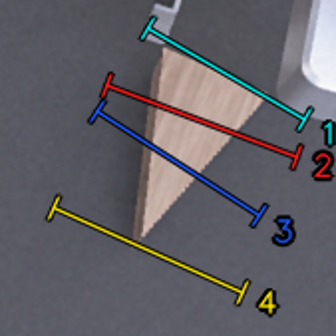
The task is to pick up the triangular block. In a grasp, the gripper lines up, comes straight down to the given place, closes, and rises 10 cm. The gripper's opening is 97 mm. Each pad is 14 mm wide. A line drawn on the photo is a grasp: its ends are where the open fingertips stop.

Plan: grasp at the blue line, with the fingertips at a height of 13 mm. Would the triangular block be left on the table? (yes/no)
no
